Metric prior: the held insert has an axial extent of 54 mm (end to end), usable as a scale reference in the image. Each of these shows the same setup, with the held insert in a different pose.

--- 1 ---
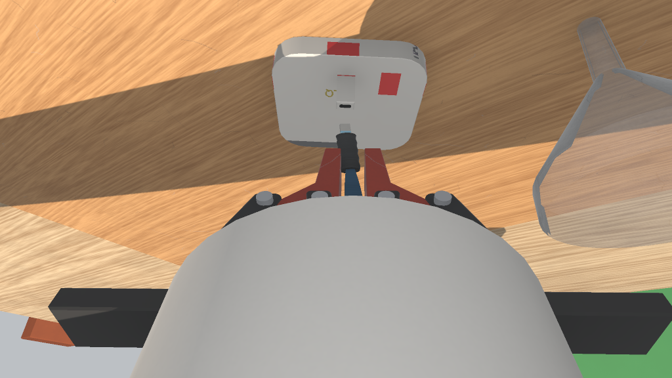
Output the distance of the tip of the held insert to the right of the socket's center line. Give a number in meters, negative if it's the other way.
0.000
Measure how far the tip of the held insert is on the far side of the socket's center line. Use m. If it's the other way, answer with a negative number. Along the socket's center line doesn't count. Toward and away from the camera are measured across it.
0.000
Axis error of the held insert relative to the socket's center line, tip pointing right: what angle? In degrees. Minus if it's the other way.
-6
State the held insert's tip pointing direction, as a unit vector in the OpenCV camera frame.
[-0.08, -0.84, 0.54]
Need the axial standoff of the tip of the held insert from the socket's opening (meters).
0.009

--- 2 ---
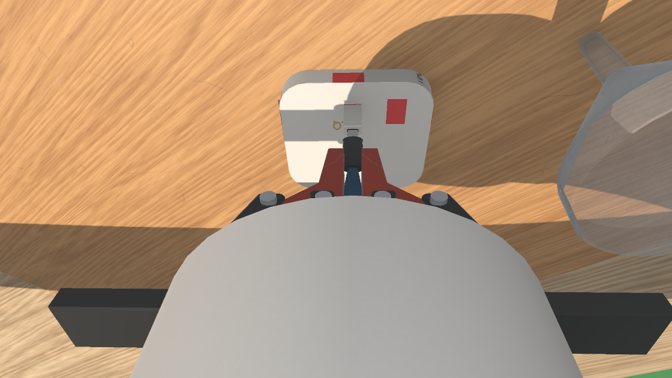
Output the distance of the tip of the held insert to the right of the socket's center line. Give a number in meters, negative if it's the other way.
0.000
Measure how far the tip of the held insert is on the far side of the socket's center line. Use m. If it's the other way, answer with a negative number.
0.000
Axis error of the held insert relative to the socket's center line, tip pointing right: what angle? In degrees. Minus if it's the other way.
0
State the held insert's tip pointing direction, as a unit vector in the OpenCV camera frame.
[0.03, -0.72, 0.69]
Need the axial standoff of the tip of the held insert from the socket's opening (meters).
0.000

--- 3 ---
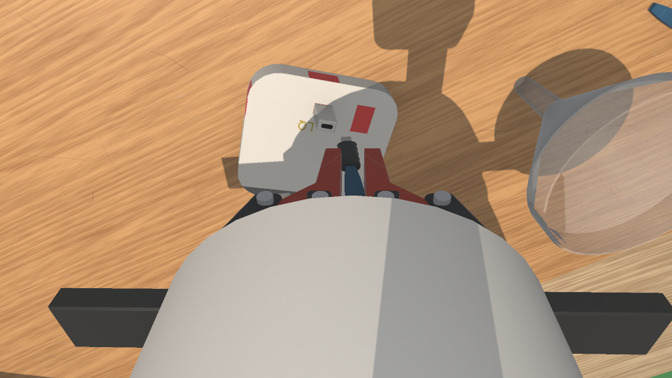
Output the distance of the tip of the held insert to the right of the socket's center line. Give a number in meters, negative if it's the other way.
0.005
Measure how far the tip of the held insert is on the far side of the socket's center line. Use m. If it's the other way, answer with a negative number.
0.007
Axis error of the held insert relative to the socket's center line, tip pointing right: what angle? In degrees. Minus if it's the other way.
5
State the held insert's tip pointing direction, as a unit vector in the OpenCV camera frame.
[-0.06, -0.59, 0.81]
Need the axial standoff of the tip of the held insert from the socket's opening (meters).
0.000

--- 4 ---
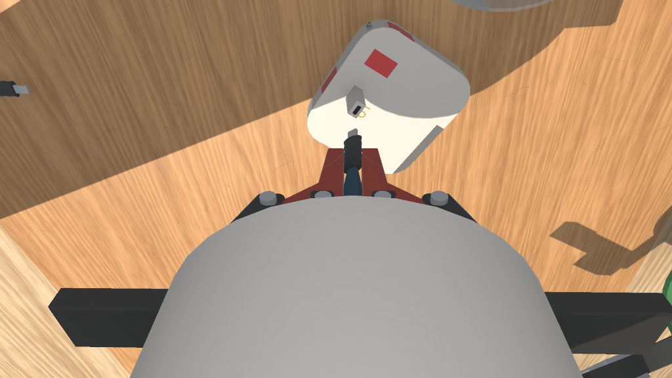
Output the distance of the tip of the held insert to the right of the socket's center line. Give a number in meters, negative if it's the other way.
-0.003
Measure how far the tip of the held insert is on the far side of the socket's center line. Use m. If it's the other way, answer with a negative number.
-0.002
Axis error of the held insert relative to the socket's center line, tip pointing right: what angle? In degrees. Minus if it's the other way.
5
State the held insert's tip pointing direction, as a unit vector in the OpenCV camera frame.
[0.03, -0.72, 0.69]
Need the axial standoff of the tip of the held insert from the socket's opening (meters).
0.018
